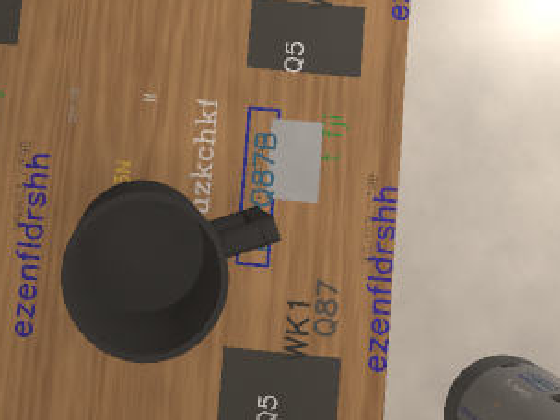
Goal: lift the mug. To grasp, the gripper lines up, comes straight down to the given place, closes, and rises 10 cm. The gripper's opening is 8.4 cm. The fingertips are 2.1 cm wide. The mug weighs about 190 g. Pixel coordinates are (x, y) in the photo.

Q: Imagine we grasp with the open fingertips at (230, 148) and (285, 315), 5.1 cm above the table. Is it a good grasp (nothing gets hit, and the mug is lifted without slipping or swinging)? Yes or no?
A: Yes
